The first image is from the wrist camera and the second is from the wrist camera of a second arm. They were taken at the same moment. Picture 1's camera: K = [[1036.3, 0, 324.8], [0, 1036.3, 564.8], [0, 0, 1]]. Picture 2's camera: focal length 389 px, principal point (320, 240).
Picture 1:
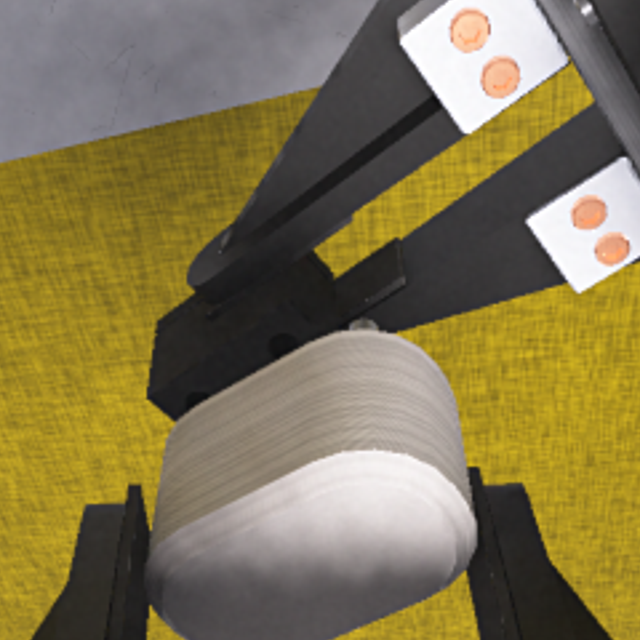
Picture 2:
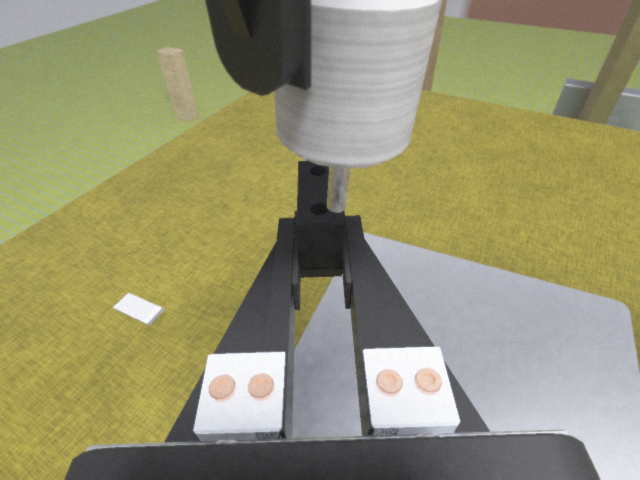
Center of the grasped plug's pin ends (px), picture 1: (308, 360)
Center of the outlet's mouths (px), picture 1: (240, 376)
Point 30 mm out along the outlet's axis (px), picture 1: (235, 501)
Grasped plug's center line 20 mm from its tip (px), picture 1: (307, 444)
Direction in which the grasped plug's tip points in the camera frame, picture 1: [-0.01, -0.71, 0.71]
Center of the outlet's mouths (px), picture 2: (318, 188)
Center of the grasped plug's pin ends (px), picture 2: (338, 182)
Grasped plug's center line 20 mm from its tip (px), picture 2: (344, 104)
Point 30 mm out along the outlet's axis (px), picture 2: (315, 93)
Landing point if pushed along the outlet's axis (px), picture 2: (337, 228)
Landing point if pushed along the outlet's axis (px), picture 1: (306, 299)

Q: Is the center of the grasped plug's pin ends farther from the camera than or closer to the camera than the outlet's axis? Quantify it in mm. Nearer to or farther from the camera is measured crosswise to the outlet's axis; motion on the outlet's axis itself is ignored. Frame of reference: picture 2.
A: 18 mm closer

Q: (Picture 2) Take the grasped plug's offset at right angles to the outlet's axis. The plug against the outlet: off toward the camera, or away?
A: toward the camera

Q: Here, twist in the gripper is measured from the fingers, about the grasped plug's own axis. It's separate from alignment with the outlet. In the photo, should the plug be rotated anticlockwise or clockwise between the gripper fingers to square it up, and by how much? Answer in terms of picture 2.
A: It should be rotated 31° clockwise between the fingers.

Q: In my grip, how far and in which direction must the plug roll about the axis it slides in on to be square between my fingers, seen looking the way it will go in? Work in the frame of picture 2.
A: 31° clockwise

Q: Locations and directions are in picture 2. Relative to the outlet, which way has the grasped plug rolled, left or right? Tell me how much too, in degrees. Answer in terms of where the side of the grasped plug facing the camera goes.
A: 6° left

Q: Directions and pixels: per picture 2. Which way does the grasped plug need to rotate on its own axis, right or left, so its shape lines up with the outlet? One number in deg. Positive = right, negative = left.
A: 6

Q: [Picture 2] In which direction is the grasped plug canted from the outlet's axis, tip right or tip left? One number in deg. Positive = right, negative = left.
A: -3

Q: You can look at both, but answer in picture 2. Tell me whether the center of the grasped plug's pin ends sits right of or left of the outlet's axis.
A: Right

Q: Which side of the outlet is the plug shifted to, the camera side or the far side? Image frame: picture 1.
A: The camera side, 16 mm.

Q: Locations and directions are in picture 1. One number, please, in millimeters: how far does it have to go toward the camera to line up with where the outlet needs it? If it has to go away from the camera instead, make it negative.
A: -16 mm
